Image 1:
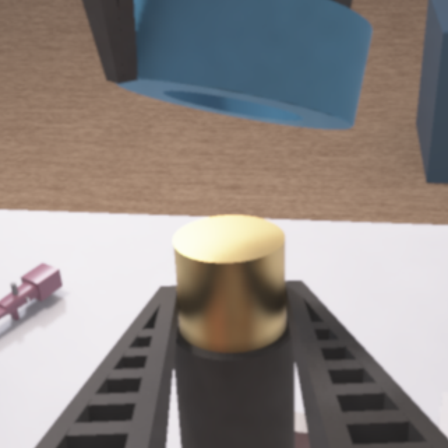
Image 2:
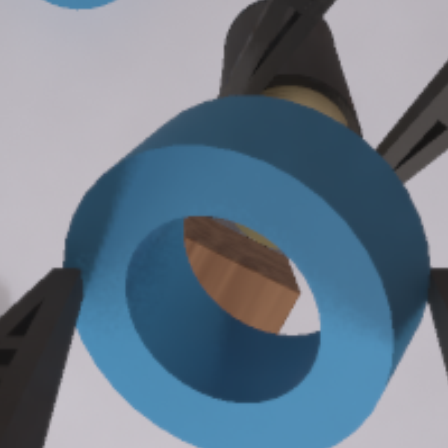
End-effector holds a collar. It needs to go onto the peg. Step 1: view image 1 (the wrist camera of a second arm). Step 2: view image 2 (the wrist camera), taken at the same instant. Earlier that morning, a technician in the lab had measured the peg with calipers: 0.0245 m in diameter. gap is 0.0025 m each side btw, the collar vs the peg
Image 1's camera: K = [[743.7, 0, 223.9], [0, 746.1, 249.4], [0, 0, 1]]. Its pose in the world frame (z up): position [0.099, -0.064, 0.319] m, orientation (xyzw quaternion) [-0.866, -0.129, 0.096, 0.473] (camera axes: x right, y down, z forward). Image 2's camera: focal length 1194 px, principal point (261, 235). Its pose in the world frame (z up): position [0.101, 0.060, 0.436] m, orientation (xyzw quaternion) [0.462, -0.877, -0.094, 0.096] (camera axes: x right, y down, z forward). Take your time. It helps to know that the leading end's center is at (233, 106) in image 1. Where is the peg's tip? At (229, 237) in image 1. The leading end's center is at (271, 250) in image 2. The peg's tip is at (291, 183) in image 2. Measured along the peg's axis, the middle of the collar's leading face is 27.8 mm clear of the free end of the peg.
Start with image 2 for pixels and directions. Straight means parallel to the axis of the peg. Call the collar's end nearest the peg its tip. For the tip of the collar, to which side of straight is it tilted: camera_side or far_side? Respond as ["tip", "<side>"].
["tip", "camera_side"]
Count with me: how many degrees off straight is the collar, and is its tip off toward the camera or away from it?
6 degrees, toward the camera.
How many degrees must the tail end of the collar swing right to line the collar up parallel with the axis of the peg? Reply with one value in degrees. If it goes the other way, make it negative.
+23
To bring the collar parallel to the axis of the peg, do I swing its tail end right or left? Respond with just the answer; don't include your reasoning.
right
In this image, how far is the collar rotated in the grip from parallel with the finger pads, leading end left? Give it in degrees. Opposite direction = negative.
-22
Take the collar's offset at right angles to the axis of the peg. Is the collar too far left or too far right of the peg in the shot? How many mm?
Left, 4 mm
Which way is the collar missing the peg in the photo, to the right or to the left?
It's missing it to the left.
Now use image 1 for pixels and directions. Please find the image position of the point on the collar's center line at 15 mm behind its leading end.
(247, 32)
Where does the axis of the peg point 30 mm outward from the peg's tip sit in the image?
(223, 100)
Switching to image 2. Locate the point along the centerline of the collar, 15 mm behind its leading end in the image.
(232, 298)
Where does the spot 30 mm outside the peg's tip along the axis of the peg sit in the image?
(297, 245)
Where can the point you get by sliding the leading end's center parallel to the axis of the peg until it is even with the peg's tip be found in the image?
(269, 193)
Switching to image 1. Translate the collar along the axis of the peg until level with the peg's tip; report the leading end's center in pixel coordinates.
(238, 230)
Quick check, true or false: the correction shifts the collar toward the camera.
True
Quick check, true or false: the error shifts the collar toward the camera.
False
